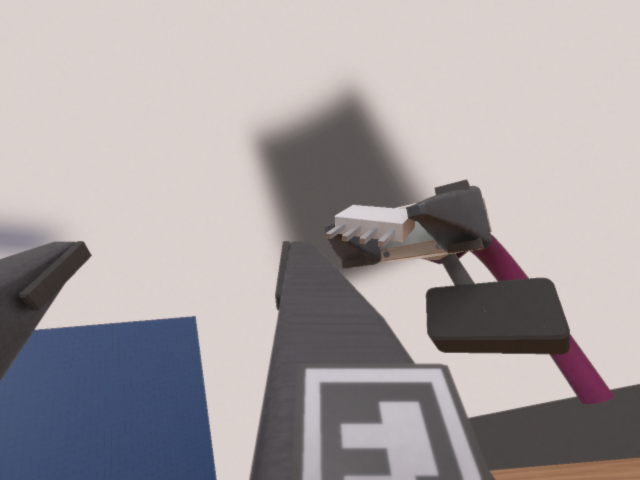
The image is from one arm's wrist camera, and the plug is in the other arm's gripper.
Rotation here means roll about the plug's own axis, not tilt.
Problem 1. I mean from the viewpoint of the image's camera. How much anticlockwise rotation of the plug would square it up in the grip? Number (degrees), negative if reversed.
+17
